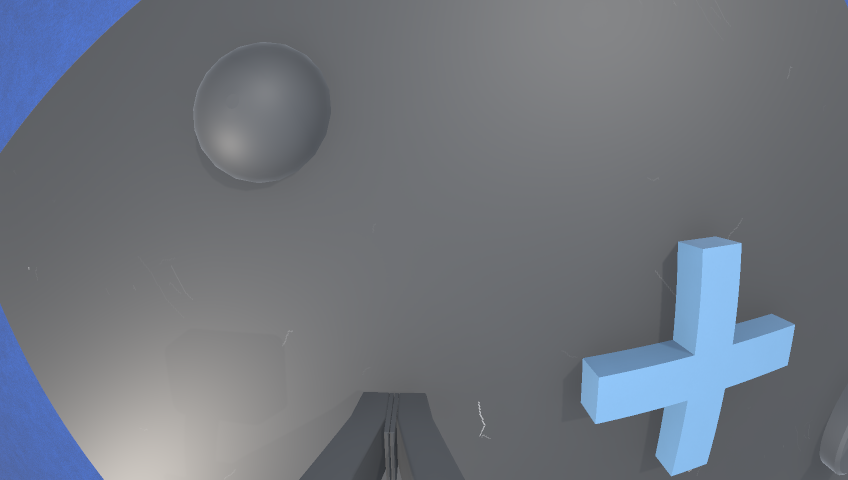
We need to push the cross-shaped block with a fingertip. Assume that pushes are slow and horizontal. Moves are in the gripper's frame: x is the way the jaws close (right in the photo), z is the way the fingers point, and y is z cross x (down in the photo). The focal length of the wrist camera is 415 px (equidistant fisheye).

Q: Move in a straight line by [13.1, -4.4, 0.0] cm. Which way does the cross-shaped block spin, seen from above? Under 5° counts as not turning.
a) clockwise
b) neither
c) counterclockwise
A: a

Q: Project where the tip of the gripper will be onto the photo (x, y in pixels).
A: [725, 293]

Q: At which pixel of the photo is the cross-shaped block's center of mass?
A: [699, 364]

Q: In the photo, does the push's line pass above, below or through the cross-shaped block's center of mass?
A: Above it

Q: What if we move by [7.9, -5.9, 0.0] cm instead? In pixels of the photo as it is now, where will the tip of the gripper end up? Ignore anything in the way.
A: [623, 258]
